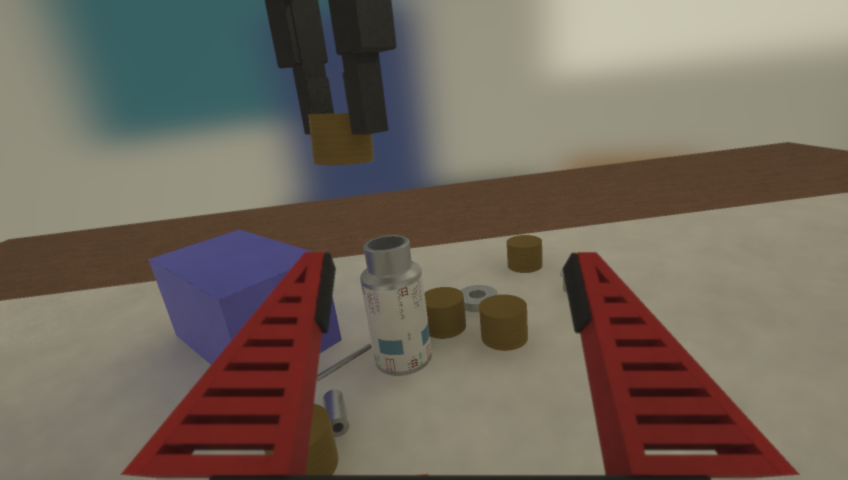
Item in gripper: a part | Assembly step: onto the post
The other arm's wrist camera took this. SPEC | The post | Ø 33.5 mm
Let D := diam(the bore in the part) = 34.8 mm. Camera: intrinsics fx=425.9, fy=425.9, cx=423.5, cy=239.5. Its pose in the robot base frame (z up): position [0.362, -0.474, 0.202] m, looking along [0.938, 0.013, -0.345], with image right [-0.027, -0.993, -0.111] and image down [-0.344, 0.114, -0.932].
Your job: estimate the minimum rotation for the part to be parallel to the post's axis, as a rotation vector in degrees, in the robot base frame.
[-5, -4, 0]
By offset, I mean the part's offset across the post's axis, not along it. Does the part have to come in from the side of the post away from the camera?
No
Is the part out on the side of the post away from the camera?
No
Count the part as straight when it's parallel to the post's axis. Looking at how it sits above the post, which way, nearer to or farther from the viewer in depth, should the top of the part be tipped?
Toward the viewer
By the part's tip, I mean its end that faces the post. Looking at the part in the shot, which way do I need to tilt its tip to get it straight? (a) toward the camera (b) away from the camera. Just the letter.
b
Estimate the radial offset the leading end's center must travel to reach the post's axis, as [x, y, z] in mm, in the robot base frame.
[14.0, -17.5, 0.0]
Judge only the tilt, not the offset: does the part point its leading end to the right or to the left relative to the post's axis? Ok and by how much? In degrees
left, 5°
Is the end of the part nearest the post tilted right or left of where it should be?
left
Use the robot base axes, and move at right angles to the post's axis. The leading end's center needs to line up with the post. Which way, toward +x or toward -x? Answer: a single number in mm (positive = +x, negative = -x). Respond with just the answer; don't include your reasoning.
14.0
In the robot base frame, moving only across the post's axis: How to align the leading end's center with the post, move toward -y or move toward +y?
-y
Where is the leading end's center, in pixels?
(343, 161)
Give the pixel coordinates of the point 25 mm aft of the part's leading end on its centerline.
(340, 121)
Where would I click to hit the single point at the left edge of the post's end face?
(364, 246)
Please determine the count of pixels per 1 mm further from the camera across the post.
0.5
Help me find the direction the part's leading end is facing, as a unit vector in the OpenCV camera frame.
[0.03, 0.96, 0.28]
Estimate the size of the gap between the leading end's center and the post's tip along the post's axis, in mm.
63.7 mm
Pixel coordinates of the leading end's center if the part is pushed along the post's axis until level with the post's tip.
(360, 252)
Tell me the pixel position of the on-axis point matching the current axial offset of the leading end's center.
(372, 155)
